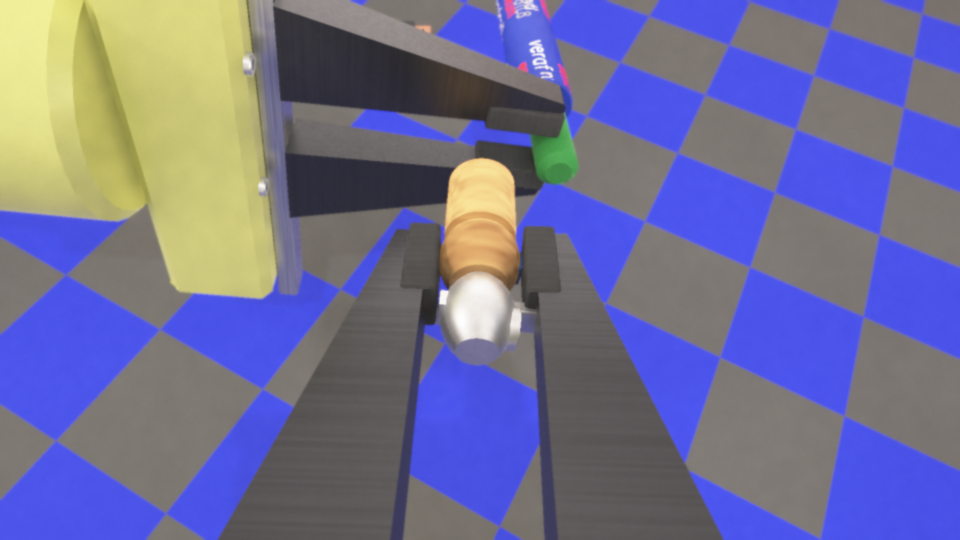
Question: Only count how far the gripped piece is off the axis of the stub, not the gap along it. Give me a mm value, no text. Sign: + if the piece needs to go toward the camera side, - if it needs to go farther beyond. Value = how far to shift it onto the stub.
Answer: -5
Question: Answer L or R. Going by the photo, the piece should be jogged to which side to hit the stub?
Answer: R
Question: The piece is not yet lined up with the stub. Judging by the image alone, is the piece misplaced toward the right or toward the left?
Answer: Toward the left
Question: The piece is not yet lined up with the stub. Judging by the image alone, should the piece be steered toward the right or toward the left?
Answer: Toward the right
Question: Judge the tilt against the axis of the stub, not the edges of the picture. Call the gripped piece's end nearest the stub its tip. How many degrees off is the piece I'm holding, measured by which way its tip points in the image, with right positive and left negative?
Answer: 4°
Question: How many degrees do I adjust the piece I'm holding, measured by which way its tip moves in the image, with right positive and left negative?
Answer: -4°
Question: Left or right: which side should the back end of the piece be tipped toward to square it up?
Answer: Right
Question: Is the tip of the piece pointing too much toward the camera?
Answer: No
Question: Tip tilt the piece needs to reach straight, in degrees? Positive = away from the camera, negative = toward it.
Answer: -4°
